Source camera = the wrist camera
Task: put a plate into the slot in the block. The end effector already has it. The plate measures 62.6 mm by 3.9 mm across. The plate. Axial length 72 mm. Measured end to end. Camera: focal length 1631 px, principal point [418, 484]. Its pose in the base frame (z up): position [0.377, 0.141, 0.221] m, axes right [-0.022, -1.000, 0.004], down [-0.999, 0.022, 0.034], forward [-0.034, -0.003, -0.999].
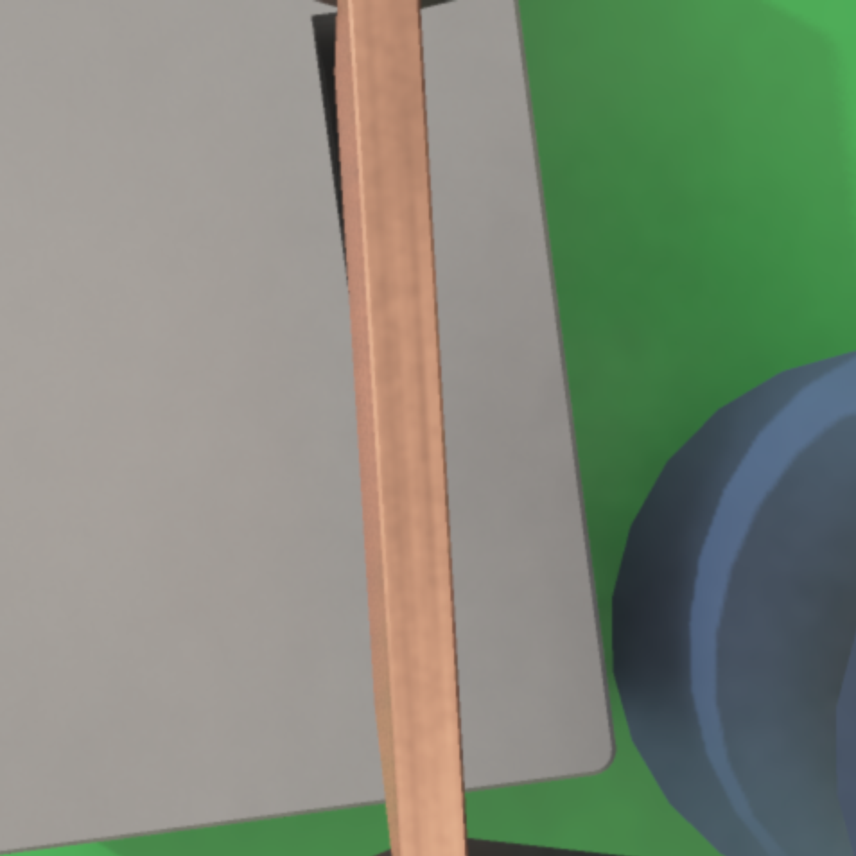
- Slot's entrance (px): [367, 289]
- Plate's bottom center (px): [374, 395]
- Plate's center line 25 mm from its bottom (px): [383, 413]
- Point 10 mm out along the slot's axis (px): [364, 281]
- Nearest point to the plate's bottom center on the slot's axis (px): [360, 268]
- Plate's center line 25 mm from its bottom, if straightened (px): [367, 388]
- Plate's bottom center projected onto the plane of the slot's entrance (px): [379, 399]
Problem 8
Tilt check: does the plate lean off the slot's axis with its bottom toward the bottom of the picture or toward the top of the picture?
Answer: Up
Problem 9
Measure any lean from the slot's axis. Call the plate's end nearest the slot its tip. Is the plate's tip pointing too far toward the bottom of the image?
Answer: No
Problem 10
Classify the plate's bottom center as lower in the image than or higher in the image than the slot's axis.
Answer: Lower
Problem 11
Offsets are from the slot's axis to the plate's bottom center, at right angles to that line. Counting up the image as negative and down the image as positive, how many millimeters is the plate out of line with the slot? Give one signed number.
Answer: +12.5 mm
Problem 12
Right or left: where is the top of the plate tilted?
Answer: right
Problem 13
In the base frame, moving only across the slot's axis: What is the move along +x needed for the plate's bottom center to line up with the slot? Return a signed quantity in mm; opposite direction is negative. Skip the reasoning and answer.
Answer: +12.5
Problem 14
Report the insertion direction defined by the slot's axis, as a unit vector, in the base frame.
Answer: [0.00, 0.00, -1.00]
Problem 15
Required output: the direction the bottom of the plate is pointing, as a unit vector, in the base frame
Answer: [0.08, 0.05, -1.00]
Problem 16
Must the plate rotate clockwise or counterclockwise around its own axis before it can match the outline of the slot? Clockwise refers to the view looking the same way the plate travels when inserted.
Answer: Counterclockwise
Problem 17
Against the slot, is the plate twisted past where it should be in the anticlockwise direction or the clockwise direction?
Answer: clockwise
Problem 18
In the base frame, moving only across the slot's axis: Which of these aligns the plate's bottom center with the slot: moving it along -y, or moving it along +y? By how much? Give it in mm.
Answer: 1.1 mm +y
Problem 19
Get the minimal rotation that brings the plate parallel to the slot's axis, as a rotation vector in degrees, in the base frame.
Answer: [-3, 5, 0]
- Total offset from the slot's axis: 12.6 mm
